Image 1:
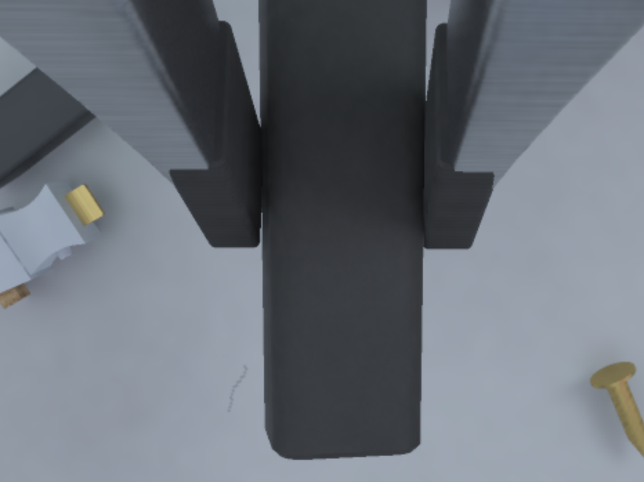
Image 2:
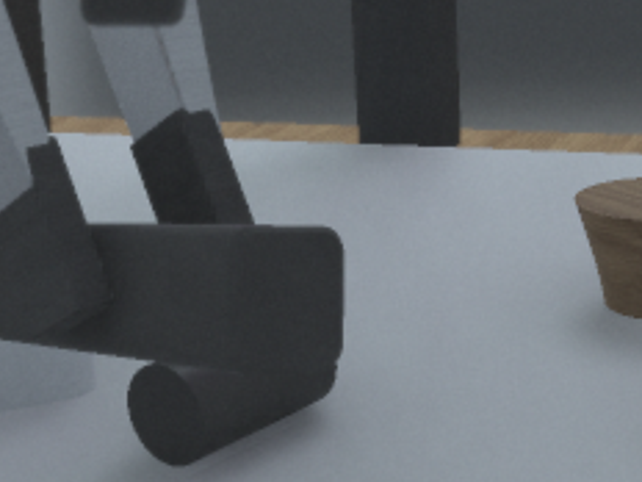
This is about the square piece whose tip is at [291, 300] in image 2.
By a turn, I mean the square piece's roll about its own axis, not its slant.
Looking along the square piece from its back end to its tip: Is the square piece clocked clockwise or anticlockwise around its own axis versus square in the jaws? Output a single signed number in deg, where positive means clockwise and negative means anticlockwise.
-12

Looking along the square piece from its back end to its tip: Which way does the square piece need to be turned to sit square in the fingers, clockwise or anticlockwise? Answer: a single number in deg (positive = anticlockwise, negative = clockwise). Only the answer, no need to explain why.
-12
